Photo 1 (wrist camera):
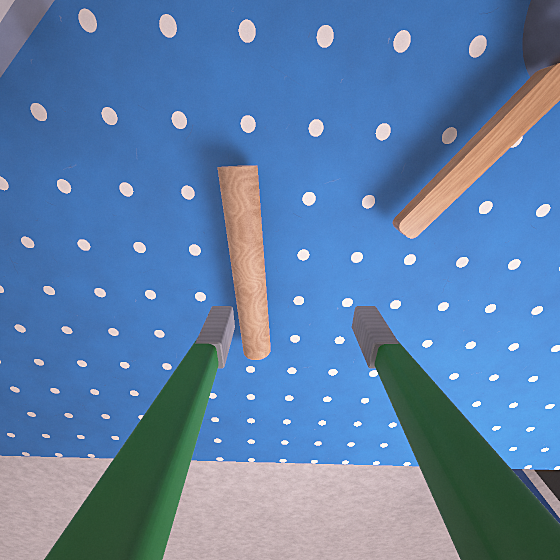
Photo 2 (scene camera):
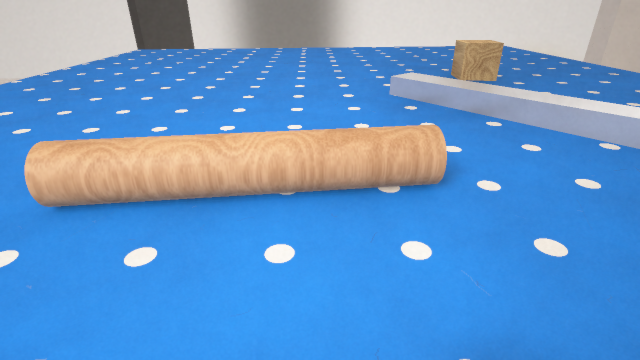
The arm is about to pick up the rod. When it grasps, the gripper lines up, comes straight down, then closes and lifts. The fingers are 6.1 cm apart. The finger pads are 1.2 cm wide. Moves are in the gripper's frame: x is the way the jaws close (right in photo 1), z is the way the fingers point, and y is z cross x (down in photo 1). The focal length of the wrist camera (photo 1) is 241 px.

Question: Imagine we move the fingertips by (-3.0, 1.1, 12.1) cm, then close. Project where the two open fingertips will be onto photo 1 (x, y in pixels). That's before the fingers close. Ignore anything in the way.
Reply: (225, 253) and (288, 253)

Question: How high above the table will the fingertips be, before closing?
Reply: 2.1 cm

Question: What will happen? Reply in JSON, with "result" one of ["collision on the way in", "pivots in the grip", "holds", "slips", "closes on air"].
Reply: {"result": "holds"}
